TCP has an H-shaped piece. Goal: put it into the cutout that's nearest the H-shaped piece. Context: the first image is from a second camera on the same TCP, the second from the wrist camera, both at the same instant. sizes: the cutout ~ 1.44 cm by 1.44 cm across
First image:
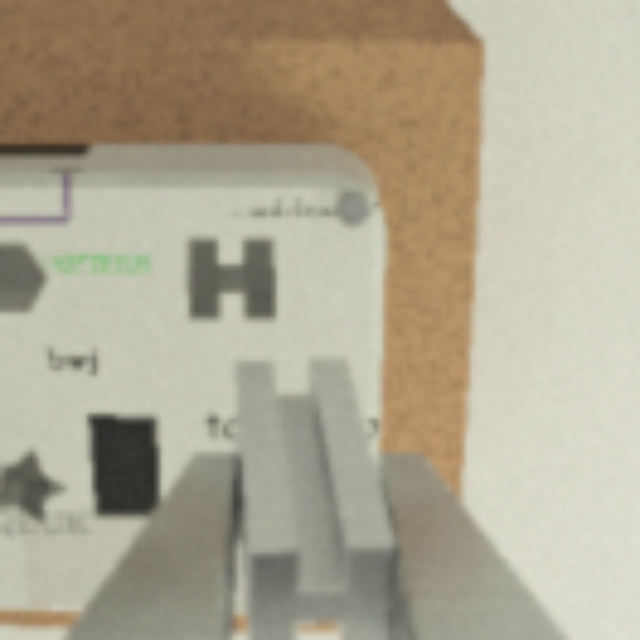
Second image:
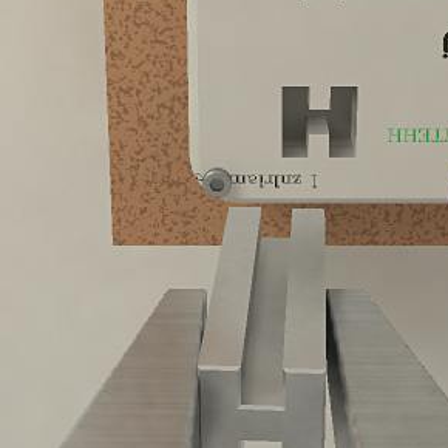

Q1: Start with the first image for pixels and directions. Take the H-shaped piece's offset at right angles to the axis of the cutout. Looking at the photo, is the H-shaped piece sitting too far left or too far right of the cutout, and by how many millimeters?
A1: Too far right, 9 mm

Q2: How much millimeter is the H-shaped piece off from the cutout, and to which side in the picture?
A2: 9 mm to the right

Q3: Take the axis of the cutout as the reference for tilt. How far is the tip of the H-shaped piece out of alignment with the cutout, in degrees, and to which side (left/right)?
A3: 3.6 degrees, left

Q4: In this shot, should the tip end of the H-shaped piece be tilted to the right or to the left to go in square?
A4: It should be tilted to the right.

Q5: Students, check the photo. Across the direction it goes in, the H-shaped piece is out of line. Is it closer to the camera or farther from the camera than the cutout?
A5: Closer

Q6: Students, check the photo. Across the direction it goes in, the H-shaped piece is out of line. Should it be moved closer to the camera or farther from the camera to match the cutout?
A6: Farther
